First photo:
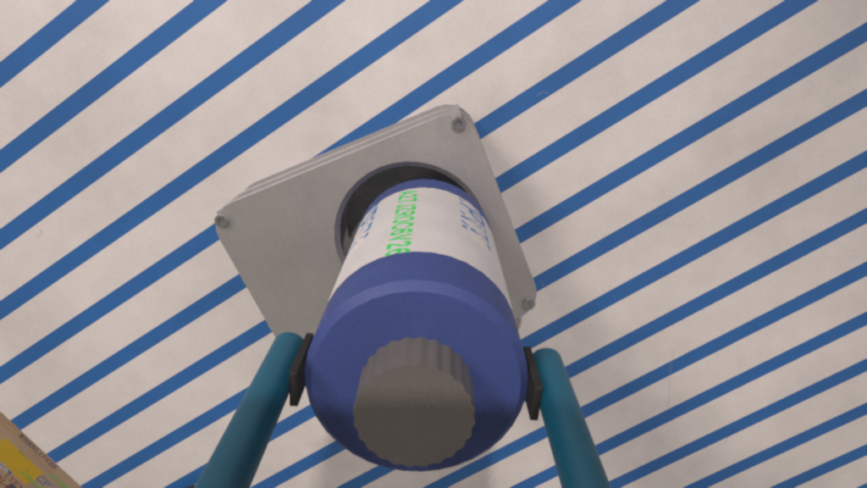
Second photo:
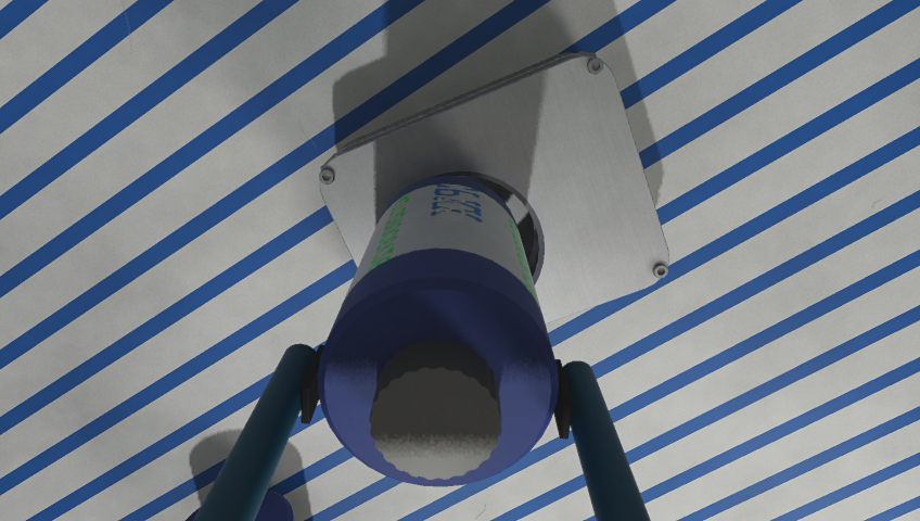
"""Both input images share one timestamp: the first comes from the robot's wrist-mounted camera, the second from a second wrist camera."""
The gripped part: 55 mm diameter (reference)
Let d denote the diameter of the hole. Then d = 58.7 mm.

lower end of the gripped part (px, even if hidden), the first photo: (425, 243)
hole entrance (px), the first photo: (410, 237)
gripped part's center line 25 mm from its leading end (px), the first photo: (423, 266)
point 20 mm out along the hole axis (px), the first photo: (408, 254)
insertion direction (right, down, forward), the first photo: [0.00, -0.35, 0.94]
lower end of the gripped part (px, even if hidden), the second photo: (447, 245)
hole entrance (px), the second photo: (462, 252)
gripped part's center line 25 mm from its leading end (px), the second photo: (445, 269)
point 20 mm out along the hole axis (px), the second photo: (462, 271)
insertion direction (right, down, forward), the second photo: [0.00, -0.34, 0.94]
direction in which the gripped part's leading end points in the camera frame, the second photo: [0.00, -0.34, 0.94]
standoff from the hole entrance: 0.2 mm
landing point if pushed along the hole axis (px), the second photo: (447, 245)
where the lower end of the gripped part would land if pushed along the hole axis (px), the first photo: (425, 243)

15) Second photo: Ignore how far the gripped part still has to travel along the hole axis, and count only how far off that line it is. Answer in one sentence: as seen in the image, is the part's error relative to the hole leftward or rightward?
Its error is leftward.

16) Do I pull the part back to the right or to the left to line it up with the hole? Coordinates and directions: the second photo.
right

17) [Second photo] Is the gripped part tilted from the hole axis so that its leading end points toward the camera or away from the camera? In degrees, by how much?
0°

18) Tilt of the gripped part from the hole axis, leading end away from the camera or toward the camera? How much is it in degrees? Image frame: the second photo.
0°

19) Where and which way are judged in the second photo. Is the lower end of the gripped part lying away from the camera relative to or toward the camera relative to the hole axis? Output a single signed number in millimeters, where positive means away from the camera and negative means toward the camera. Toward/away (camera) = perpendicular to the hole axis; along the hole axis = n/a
-2.5

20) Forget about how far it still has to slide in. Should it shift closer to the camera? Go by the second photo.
No
